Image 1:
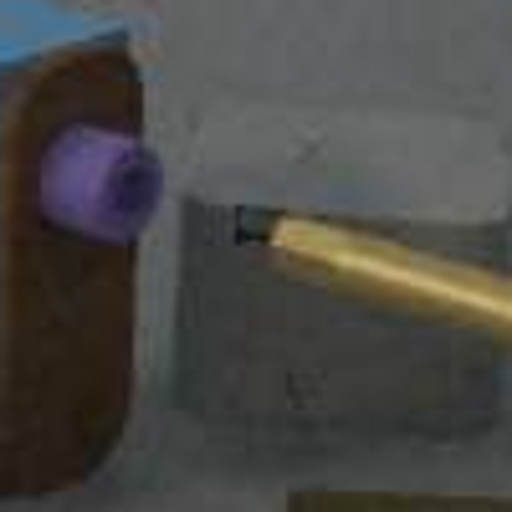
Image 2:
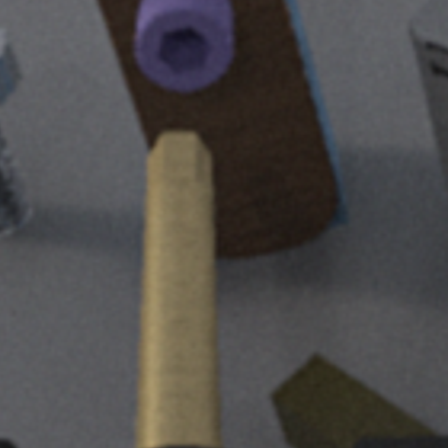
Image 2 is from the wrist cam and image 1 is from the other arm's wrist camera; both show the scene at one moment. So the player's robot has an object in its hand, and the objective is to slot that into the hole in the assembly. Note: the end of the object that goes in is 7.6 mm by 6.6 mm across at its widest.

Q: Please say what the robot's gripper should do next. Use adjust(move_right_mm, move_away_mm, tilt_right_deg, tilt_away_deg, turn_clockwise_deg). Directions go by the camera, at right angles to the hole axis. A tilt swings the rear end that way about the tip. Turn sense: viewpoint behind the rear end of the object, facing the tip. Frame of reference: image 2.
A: adjust(0.0, 0.1, -1, 0, -15)
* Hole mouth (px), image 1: (131, 193)
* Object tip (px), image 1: (283, 242)
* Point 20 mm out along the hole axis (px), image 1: (252, 233)
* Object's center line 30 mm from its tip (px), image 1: (490, 307)
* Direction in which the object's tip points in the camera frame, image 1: [-0.78, -0.18, 0.60]
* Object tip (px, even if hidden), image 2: (179, 154)
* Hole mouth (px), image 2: (184, 50)
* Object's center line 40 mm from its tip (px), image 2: (178, 409)
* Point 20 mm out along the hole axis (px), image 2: (180, 131)
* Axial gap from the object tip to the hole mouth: 25 mm
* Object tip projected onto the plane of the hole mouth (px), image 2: (184, 49)
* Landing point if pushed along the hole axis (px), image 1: (131, 193)
